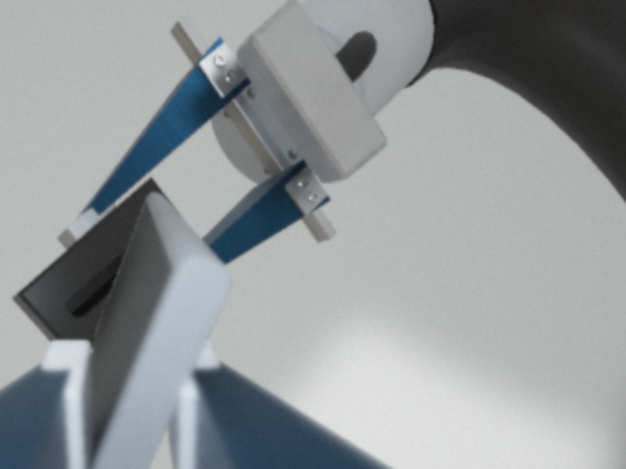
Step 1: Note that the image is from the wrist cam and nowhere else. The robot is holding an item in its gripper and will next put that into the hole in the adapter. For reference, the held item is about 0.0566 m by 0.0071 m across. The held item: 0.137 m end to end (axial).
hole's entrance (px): (123, 267)
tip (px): (129, 270)
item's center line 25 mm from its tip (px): (129, 284)

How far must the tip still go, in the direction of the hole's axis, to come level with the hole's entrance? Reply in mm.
Can't tell exactly from nearly end-on: about 18 to 44 mm. A look from the side would settle it.
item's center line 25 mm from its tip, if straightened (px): (148, 263)
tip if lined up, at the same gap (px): (143, 259)
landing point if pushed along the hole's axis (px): (110, 276)

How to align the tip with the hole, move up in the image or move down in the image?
up

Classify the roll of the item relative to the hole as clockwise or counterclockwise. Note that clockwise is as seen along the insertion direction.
counterclockwise

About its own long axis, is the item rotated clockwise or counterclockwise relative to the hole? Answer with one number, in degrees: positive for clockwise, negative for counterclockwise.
-29.6

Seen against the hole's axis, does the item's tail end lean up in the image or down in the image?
down

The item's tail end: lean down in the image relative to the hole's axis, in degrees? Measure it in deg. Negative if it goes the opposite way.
15.3

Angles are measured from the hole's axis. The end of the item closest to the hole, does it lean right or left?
It leans right.

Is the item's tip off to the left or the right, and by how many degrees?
The right, 13.5°

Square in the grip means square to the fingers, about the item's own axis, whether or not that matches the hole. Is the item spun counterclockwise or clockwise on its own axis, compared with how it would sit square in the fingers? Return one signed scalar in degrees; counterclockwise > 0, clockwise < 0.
-21.9
